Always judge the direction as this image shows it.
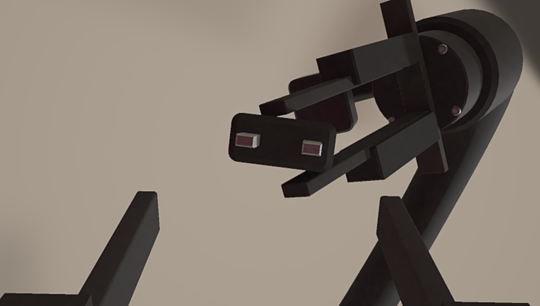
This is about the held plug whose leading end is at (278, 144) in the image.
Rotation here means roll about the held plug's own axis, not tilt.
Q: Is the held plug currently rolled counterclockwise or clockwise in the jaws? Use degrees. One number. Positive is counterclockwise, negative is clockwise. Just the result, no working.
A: -22

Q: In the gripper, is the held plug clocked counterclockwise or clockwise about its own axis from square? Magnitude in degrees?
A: clockwise, 22 degrees
